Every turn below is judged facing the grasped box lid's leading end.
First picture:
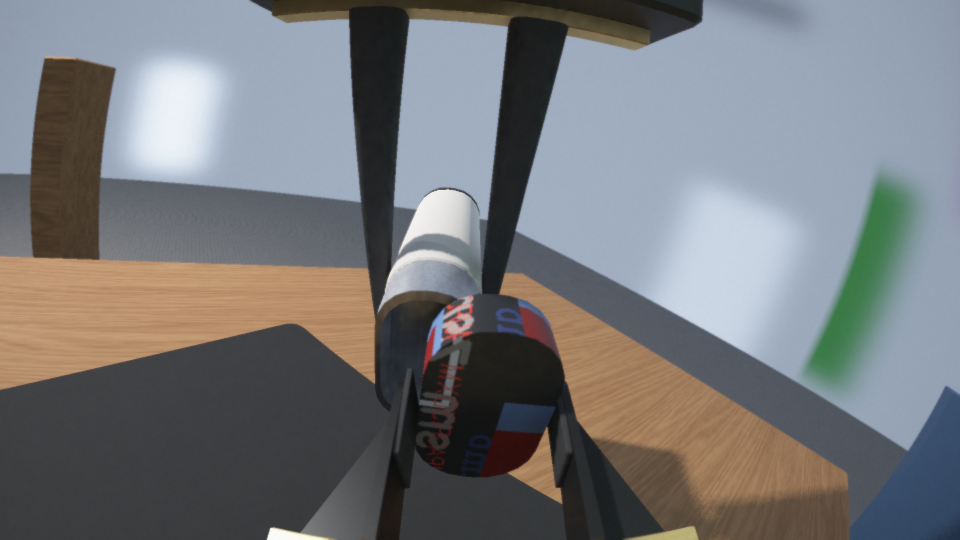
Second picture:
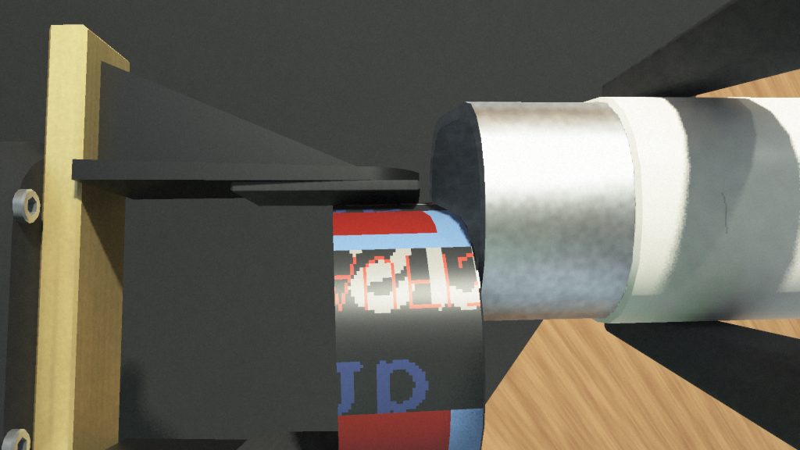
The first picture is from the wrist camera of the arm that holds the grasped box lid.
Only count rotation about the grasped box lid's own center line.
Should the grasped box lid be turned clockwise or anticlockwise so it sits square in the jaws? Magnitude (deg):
11° clockwise
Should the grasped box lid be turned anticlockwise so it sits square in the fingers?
No
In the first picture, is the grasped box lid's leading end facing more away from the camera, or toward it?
Away
